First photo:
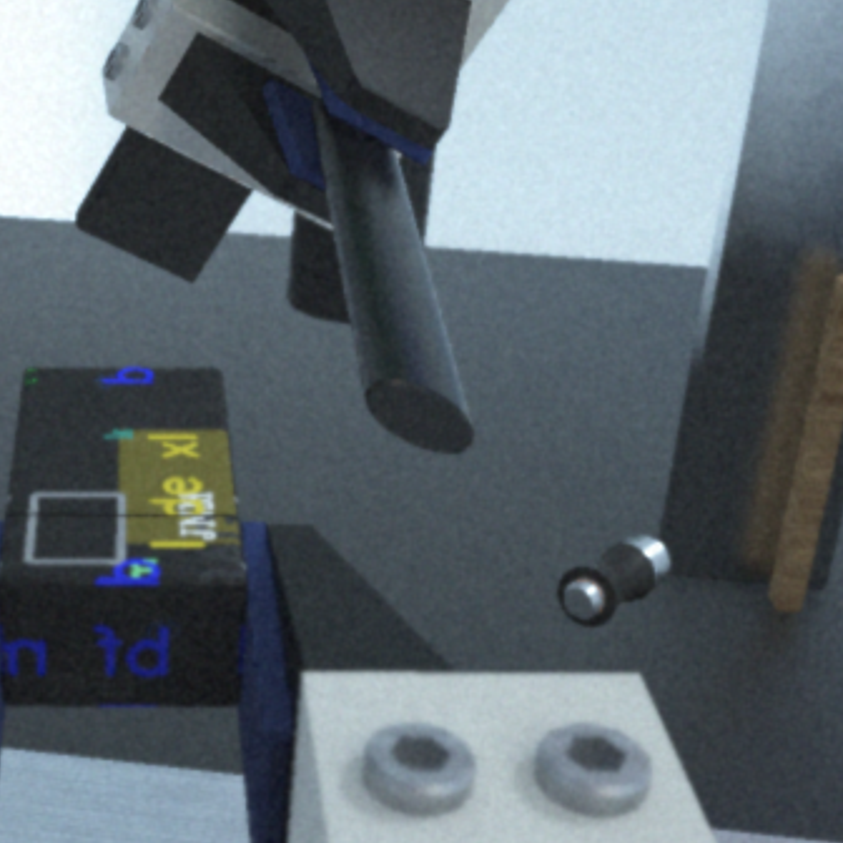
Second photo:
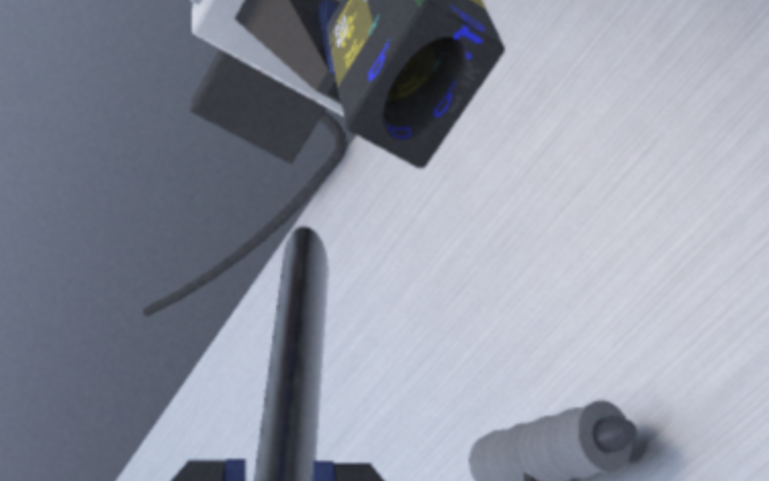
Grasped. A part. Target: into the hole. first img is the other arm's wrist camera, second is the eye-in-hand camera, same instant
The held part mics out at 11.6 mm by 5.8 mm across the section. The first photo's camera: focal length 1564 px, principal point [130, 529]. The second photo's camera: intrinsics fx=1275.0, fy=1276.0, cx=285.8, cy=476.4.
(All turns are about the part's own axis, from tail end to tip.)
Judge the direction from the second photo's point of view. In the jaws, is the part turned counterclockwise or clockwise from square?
counterclockwise

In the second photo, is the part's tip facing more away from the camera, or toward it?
away
